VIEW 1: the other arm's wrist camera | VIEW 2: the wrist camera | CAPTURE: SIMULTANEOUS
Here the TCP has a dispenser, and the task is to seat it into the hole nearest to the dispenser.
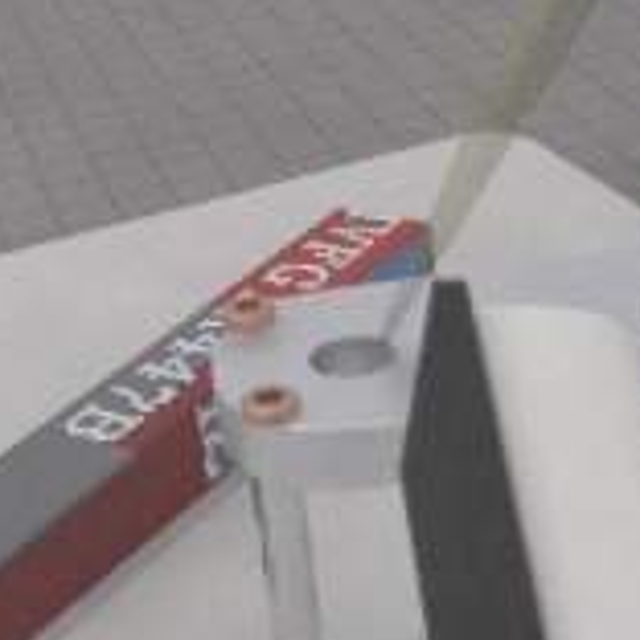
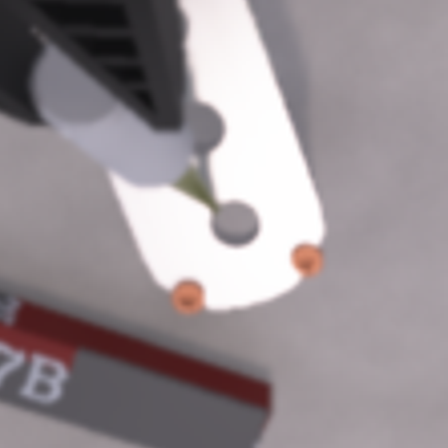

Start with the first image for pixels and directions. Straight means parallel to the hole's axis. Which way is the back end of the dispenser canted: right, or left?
It's canted right.
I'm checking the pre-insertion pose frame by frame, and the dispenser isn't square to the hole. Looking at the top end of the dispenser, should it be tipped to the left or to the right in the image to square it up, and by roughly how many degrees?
To the left, about 30°
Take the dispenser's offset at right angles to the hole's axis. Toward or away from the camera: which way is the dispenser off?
Away from the camera
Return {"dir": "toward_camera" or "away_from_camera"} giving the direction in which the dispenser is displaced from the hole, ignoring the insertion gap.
{"dir": "away_from_camera"}
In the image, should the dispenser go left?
Yes
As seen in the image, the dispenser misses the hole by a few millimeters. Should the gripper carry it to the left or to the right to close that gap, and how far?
To the left, 3.7 mm
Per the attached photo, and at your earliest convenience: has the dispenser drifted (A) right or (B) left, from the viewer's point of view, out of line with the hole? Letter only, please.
A
